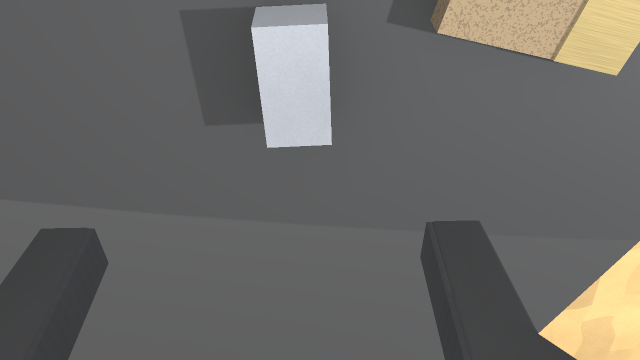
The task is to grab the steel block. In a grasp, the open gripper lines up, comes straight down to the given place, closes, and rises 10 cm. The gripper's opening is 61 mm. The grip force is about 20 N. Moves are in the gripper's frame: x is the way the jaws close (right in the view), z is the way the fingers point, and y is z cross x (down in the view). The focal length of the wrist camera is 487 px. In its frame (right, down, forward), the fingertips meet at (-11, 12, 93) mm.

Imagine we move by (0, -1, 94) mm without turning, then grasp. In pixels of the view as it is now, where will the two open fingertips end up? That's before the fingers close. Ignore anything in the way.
(193, 40) and (373, 37)

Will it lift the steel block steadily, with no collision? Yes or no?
Yes

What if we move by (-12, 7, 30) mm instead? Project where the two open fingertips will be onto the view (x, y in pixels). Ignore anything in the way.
(101, 175) and (348, 171)
